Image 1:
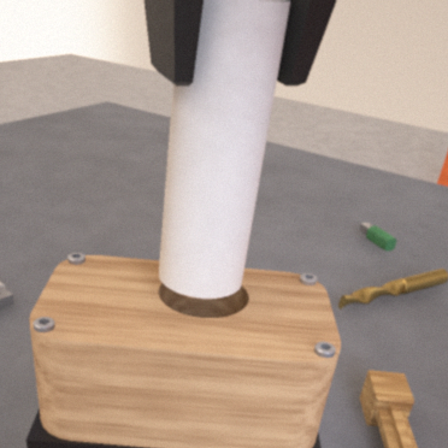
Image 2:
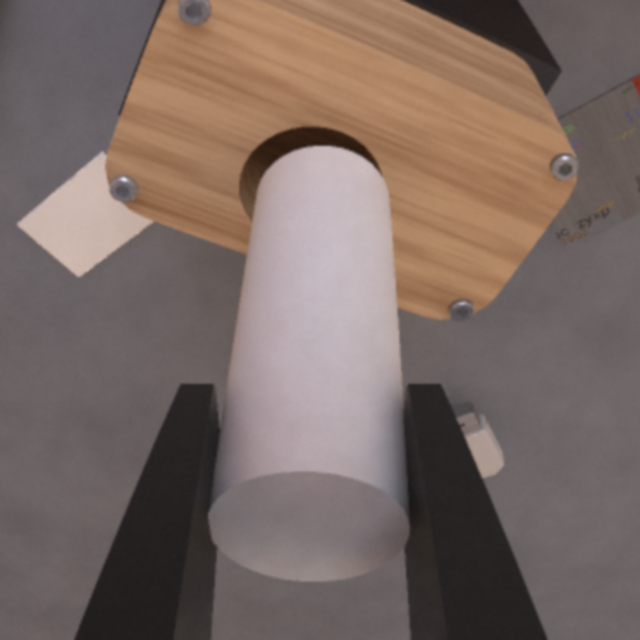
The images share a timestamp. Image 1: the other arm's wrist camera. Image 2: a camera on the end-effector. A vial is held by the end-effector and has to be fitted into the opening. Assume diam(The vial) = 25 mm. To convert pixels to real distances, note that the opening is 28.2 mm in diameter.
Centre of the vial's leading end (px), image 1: (199, 280)
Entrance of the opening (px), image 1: (203, 293)
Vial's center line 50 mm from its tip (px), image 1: (222, 101)
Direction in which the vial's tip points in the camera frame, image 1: [-0.10, 0.81, 0.58]
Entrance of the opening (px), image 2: (311, 189)
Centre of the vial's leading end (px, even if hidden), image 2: (322, 200)
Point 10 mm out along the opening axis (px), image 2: (311, 219)
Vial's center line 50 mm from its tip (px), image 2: (314, 398)
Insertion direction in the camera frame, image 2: [0.00, -0.59, 0.81]
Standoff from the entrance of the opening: 6 mm
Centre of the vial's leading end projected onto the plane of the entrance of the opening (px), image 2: (322, 184)
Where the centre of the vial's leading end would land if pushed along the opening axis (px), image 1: (198, 296)
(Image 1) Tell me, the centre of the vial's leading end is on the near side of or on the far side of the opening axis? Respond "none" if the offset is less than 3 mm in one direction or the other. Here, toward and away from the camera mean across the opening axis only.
none
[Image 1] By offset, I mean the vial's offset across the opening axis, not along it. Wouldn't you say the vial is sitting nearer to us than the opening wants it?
Yes
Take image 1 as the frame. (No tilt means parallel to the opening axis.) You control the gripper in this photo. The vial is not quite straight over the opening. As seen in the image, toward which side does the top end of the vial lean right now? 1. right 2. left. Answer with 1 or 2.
1
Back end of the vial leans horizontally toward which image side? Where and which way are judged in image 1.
Right
